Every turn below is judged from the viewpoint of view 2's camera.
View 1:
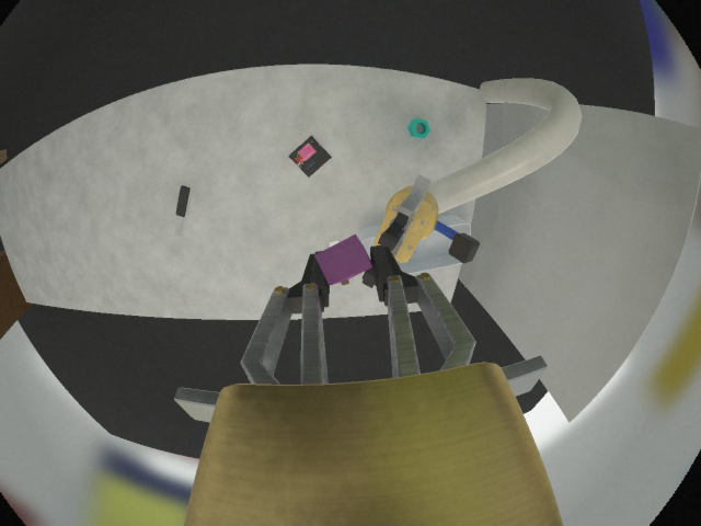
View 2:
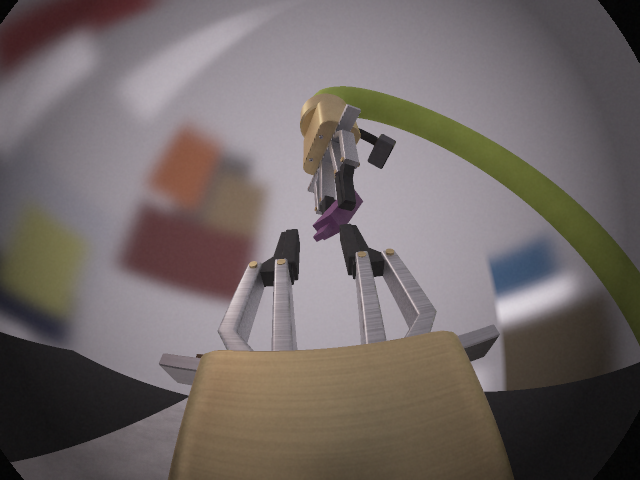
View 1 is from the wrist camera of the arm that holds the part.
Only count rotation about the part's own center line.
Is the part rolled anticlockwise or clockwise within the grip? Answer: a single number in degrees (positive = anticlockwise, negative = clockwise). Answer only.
-21

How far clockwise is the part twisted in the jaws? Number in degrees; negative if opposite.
21
